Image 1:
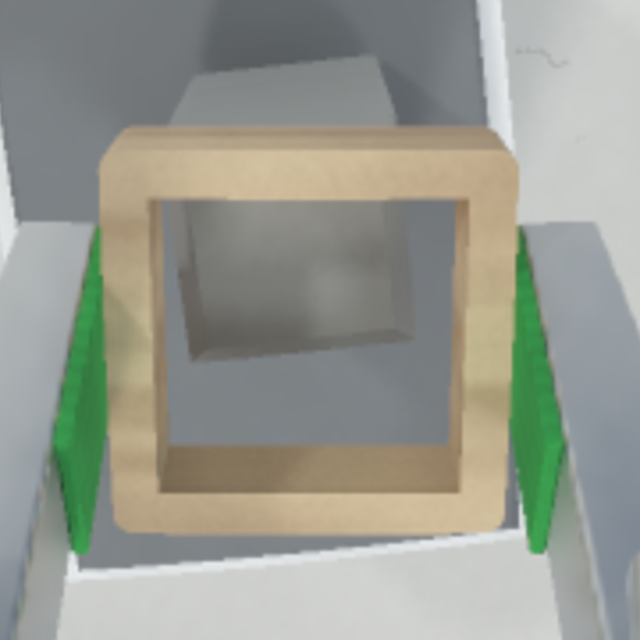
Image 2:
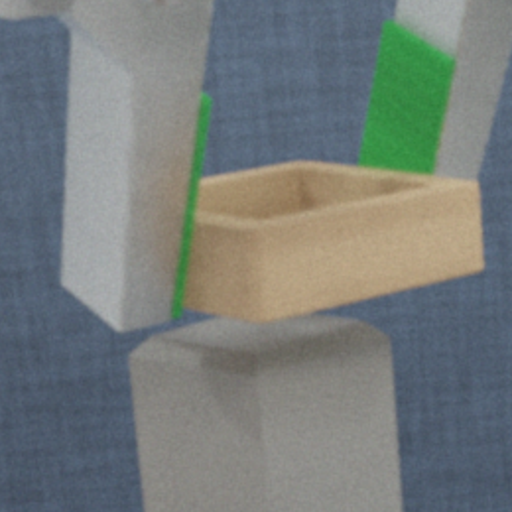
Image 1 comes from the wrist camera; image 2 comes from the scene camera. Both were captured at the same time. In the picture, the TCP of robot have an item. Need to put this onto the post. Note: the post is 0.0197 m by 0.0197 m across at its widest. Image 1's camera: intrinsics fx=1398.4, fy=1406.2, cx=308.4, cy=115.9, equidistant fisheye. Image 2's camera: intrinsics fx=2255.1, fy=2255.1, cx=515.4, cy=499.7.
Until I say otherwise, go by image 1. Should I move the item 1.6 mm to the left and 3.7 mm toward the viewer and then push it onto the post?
Not yet. Roll the item 6 deg anticlockwise, as seen from its tail end. Then make that move, and push it straight on.
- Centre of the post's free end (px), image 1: [290, 248]
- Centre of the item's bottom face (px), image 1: [308, 312]
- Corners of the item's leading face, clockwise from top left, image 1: [115, 126], [502, 126], [489, 482], [128, 482]
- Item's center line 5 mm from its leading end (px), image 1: [308, 333]
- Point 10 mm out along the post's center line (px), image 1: [288, 284]
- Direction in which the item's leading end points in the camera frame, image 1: [0.00, -0.18, 0.98]
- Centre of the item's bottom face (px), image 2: [287, 279]
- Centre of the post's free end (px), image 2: [258, 328]
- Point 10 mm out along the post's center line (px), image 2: [250, 235]
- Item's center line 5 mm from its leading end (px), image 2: [283, 232]
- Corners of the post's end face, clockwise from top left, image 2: [152, 335], [260, 306], [363, 321], [256, 352]
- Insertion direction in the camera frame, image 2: [0.05, 0.95, 0.30]
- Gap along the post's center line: 5.5 mm
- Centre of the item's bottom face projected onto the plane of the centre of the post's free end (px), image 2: [291, 330]
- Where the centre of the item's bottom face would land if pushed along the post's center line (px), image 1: [308, 292]
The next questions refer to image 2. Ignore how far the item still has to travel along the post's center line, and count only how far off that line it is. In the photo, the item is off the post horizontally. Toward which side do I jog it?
The left side
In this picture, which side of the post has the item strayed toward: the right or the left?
It has strayed toward the right.
